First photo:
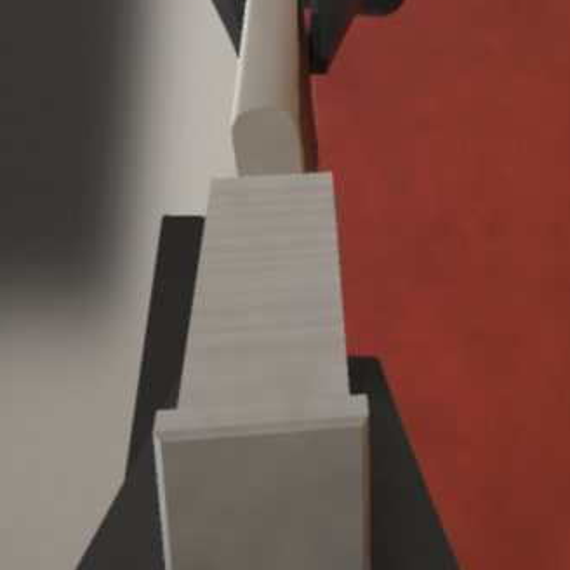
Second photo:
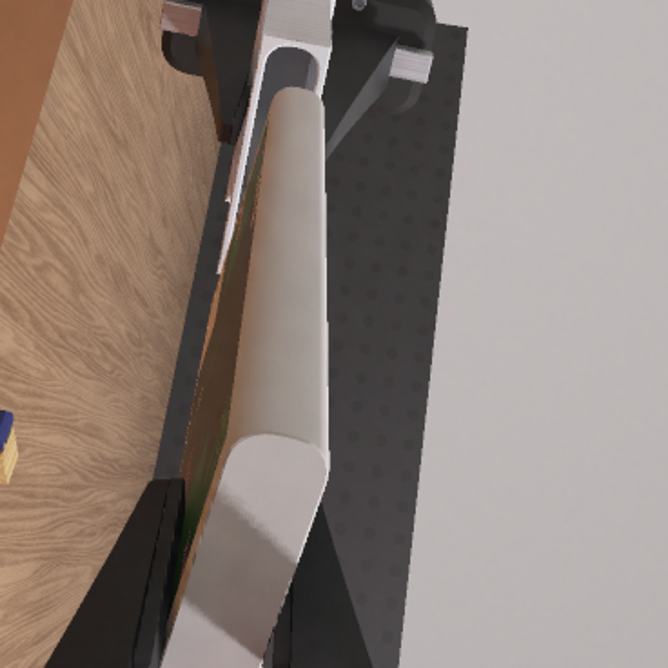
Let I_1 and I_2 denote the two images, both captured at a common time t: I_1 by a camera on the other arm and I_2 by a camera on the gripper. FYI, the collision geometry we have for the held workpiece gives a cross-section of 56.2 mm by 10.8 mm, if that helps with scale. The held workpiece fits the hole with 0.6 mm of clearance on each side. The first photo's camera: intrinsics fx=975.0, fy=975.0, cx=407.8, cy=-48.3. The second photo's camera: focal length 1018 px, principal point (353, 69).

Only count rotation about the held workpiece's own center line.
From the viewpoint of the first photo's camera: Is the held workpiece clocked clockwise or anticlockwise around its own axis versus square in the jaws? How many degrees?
anticlockwise, 14.9°

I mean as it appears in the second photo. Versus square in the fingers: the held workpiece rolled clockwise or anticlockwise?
clockwise

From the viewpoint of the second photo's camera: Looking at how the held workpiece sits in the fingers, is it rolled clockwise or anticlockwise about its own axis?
clockwise

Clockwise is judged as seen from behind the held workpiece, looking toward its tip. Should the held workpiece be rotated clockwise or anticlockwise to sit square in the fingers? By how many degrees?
anticlockwise, 14.9°
